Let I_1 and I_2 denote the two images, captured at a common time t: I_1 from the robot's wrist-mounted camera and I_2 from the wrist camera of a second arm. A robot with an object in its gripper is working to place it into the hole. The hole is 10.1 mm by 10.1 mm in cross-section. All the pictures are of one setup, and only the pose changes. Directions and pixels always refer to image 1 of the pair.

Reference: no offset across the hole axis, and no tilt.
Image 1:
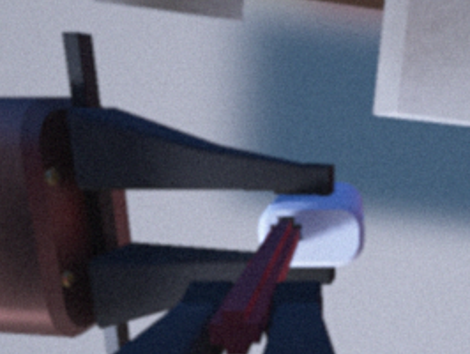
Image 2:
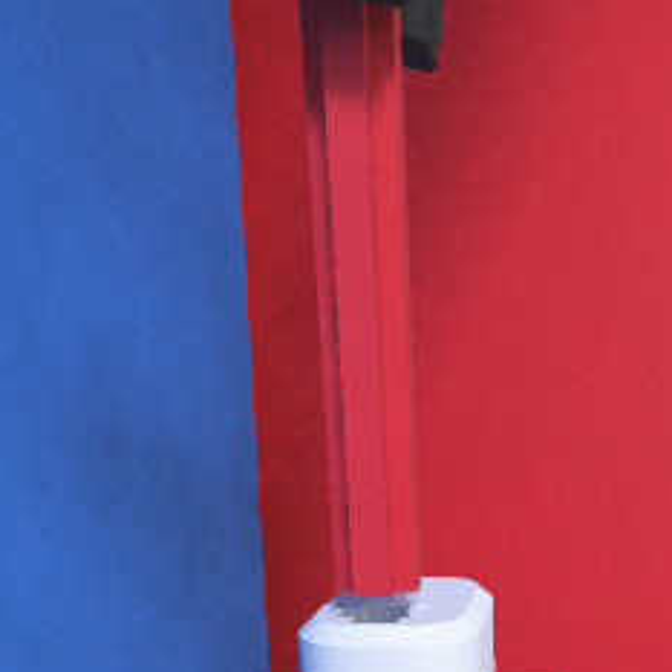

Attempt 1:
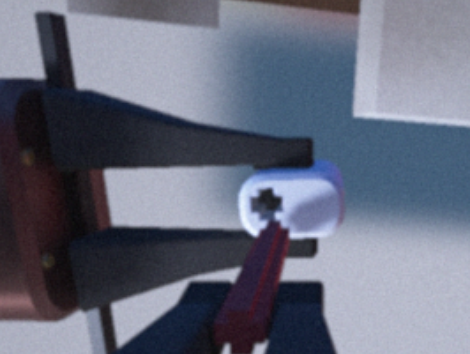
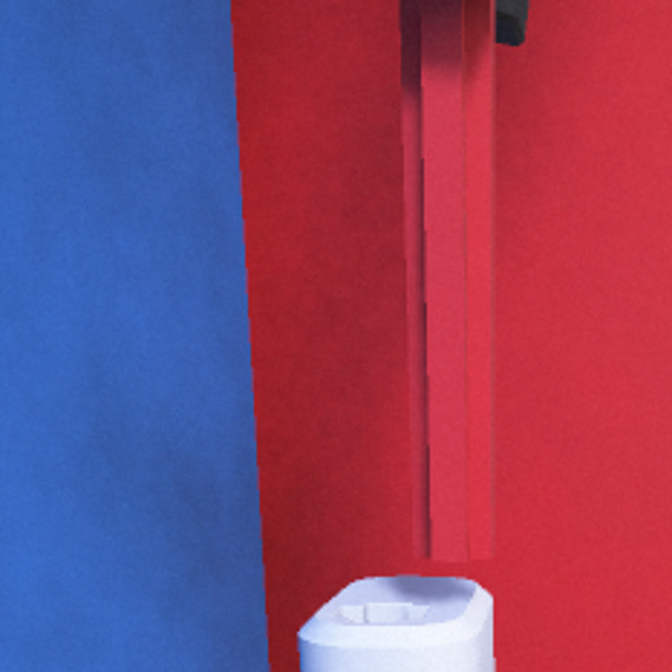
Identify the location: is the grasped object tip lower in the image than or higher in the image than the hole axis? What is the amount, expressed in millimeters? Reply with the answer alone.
Lower, 8 mm

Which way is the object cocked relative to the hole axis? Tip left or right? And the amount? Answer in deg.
Left, 1 deg

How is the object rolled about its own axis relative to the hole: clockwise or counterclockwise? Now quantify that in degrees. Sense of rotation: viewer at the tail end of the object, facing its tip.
Clockwise, 2 deg

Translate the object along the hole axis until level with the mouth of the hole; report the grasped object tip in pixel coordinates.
[277, 230]

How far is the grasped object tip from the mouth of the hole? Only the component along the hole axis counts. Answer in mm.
6 mm

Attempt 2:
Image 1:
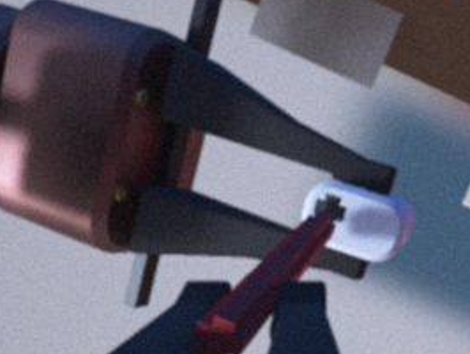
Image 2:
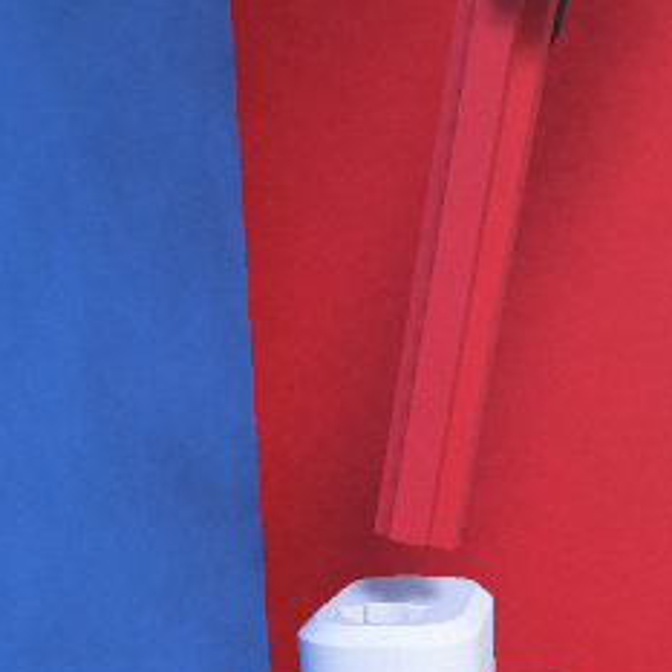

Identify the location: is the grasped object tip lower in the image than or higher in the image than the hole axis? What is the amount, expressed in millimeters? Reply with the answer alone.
Lower, 4 mm

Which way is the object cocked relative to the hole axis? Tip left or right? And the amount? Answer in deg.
Right, 1 deg

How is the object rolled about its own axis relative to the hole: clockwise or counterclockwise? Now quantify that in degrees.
Clockwise, 5 deg

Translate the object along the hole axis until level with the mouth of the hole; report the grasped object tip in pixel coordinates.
[326, 224]

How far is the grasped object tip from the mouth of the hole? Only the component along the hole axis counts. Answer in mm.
8 mm
